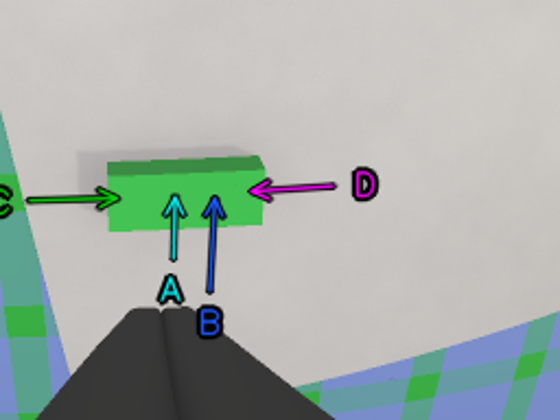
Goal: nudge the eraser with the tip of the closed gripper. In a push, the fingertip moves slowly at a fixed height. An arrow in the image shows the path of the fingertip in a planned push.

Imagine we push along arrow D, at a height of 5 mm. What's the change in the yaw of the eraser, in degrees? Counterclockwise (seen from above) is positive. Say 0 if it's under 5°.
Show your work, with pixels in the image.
The push goes from (333, 186) to (251, 191).
In the image, it goes mostly left.
The center of mass is at (185, 193).
The push's line passes through the center of mass.
Pushing left, through the center of mass, slides it with almost no turn.
Answer: 0
